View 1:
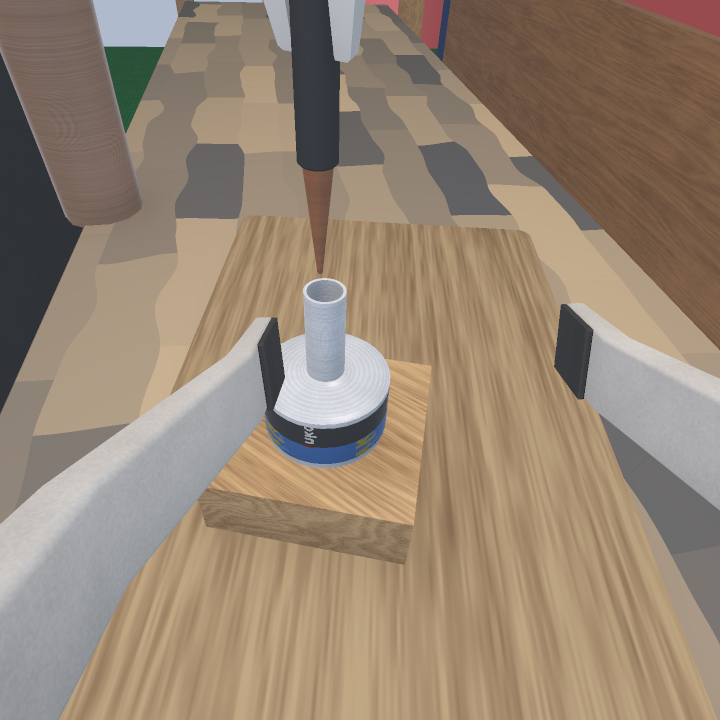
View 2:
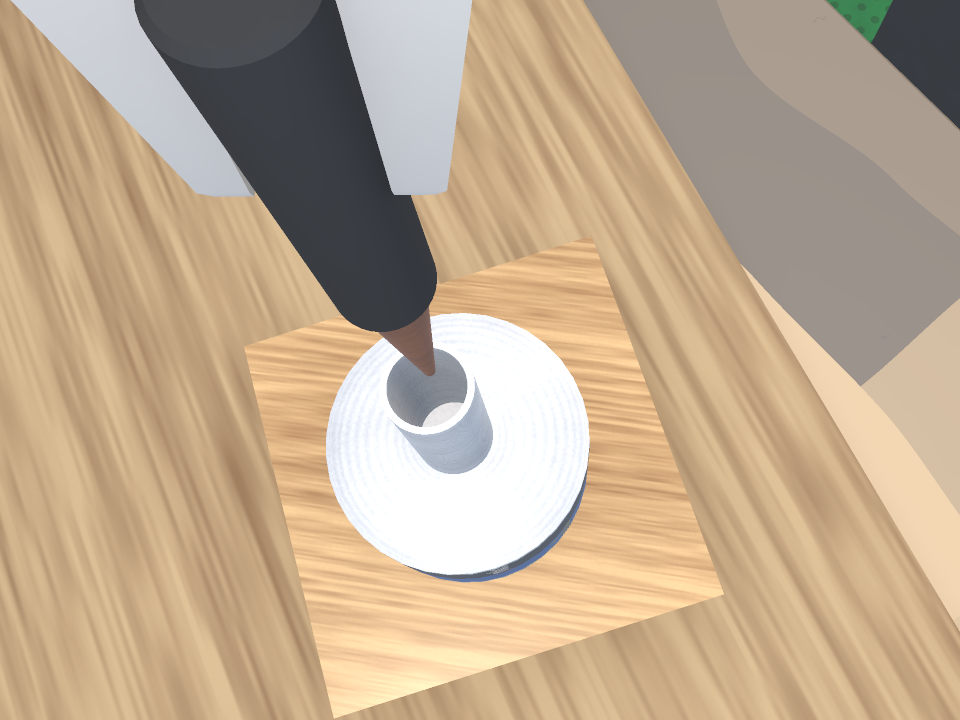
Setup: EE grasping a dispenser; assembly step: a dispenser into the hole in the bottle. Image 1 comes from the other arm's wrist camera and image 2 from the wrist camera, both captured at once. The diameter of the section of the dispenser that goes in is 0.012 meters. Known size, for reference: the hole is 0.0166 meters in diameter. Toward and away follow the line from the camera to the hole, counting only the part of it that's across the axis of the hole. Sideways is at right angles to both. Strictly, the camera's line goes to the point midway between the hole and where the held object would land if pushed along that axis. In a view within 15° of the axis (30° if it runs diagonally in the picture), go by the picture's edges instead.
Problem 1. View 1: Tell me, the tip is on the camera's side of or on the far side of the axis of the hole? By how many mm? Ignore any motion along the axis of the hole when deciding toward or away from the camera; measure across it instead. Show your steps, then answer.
View 1: tip at (320, 272), hole at (324, 290)
View 2: tip at (429, 370), hole at (426, 387)
Let g be the gap along the axis, d the offset away from view 1's camera, and s the offset to the right in view 1
s ≈ -2.1 mm
In view 1 it looks 7.9 mm out along the axis: 0.81 g + 0.59 d = 7.9
In view 2 it looks 2.5 mm out along the axis: 0.28 g - 0.96 d - 0.02 s = 2.5
Solving: g = 9.6 mm, d = 0.2 mm
Answer: 0.2 mm to the far side
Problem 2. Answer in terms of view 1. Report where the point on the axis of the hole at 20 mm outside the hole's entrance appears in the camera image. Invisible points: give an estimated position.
(324, 252)
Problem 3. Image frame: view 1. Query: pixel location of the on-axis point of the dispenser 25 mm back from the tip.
(319, 219)
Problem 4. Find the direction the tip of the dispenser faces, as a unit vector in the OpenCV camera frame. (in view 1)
[-0.04, 0.72, 0.69]
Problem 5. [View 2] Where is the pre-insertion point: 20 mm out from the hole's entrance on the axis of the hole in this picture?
(411, 359)
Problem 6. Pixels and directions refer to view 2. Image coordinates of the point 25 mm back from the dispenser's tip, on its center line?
(409, 330)
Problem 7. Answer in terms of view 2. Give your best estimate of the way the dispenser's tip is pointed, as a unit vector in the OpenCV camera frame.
[0.09, 0.28, 0.96]
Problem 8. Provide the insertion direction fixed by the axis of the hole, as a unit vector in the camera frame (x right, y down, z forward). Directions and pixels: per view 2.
[0.09, 0.28, 0.96]
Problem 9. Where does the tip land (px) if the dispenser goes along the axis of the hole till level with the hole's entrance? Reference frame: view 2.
(436, 382)
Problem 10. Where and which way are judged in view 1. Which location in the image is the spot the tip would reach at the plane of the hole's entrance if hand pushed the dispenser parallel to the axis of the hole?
(320, 290)
